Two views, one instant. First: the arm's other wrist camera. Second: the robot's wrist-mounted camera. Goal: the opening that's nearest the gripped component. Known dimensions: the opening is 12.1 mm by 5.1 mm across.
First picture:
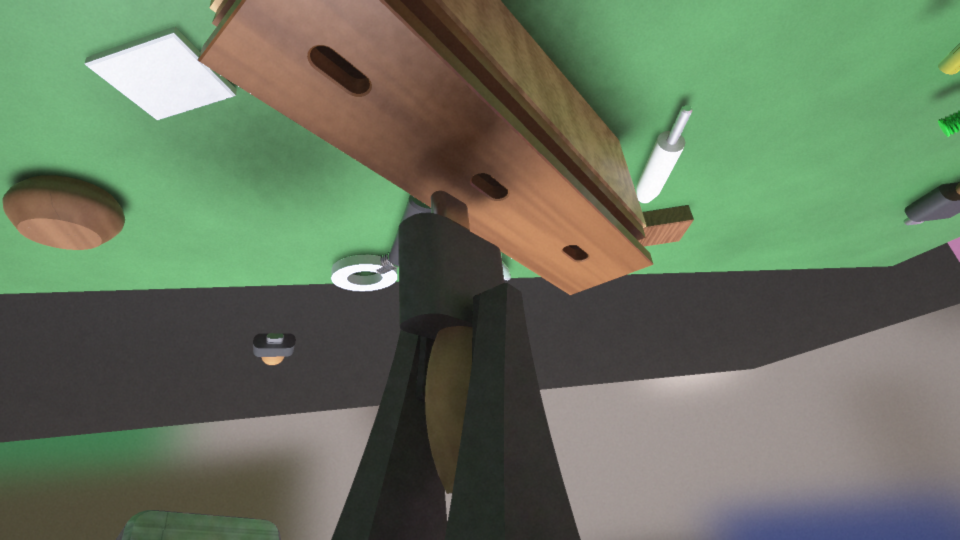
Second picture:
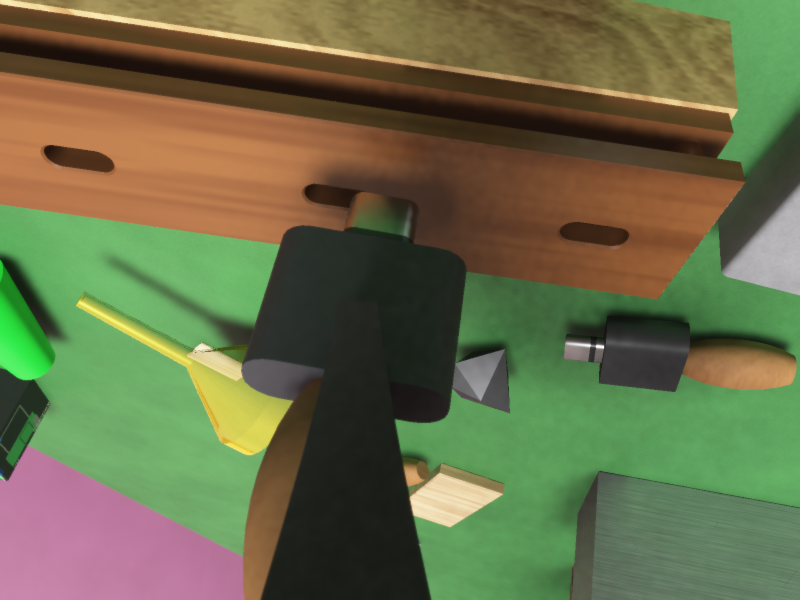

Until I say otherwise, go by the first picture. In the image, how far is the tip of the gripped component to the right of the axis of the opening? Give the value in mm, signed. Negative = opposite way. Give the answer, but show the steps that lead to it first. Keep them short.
Leading end at (449, 201), opening at (490, 187)
Gap along the axis ≈ 5.6 mm
Pushed straight in, it lands at (448, 183)
Its miss has a component of 41.1 px to the left
Scale that way ≈ 3.93 px/mm
Offset = 41.1 / 3.93 = 10.5 mm
=> -10.5
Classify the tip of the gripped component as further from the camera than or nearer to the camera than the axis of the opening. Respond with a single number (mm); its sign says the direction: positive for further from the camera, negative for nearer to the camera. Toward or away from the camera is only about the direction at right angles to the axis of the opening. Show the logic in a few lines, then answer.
The first picture: leading end at (449, 201), opening at (490, 187)
The second picture: leading end at (385, 204), opening at (338, 198)
Let g be the gap along the axis, d the offset away from the first picture's camera, and s the offset to the right in the first picture
s ≈ -10.4 mm
In the first picture it looks 2.3 mm out along the axis: 0.77 g + 0.64 d + 0.04 s = 2.3
In the second picture it looks -0.7 mm out along the axis: 0.75 g - 0.35 d + 0.56 s = -0.7
Solving: g = 5.6 mm, d = -2.5 mm
=> -2.5
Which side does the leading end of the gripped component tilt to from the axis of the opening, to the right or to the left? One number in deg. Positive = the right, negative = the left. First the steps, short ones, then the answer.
Leading end at (449, 201)
30 mm back along its center line: (458, 315)
If it were straight, that would be at (453, 313)
The difference has a component of 4.9 px to the right
At about 4.68 px/mm, that's 4.9 / 4.68 = 1.0 mm
Its rear end leans asin(1.0 / 30) = 2° that way, so its leading end points to the left
=> -2
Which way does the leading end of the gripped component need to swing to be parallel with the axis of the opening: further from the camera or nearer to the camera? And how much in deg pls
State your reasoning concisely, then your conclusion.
Leading end at (449, 201)
30 mm back along its center line: (458, 315)
If it were straight, that would be at (453, 313)
The difference has a component of 2.1 px further from the camera
At about 1.92 px/mm, that's 2.1 / 1.92 = 1.1 mm
Its rear end leans asin(1.1 / 30) = 2° that way, so its leading end points nearer to the camera
=> further, 2 degrees
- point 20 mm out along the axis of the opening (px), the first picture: (496, 254)
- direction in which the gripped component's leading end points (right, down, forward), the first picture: [-0.09, -0.88, 0.46]
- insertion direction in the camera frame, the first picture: [-0.06, -0.87, 0.49]
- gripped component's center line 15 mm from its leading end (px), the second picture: (369, 278)
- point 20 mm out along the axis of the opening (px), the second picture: (319, 292)
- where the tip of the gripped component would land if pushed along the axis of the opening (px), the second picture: (389, 179)
